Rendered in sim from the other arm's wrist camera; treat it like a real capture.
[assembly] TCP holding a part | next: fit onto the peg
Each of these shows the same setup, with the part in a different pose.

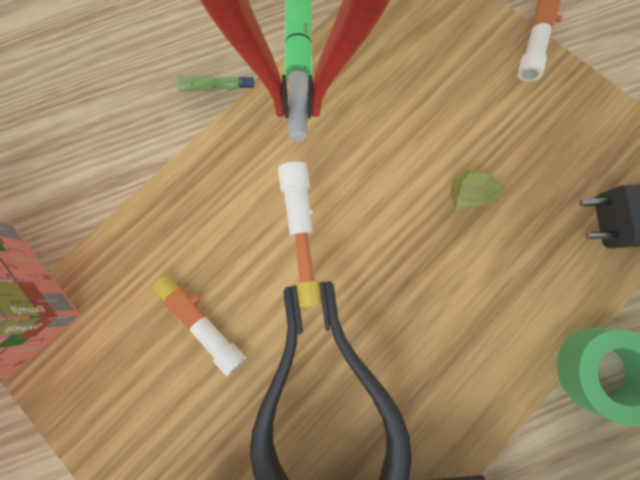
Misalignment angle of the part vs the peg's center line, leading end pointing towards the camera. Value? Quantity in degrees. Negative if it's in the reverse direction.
+4
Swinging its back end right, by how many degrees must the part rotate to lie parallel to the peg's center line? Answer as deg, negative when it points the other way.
-8
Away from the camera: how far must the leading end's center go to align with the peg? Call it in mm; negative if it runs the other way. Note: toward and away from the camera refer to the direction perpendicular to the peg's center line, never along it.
-10.3
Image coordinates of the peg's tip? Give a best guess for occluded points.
[297, 138]

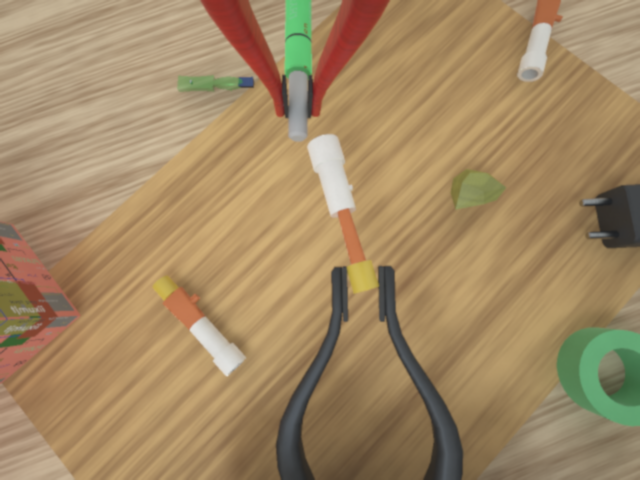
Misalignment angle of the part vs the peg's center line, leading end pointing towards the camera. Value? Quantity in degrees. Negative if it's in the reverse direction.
-2
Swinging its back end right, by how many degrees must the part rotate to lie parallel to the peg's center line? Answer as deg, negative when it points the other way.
-15
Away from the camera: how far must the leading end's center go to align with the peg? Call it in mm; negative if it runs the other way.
+5.5
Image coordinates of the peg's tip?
[297, 138]

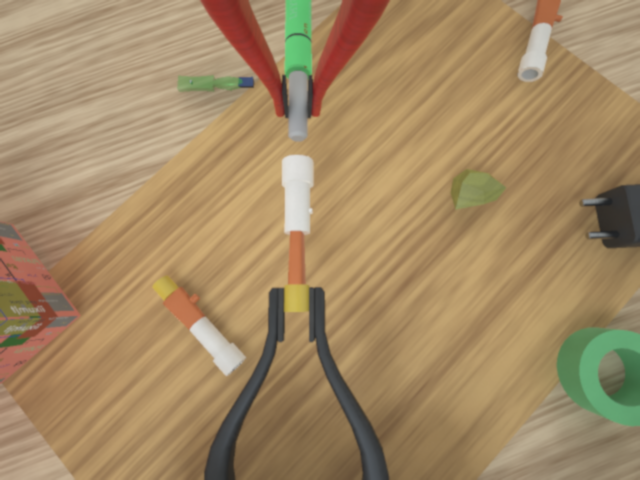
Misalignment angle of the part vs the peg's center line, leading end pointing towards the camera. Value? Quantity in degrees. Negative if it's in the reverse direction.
0
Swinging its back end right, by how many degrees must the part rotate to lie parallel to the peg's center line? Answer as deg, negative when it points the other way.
0
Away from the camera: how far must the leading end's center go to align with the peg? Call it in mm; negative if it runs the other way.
0.0
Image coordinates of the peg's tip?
[297, 138]
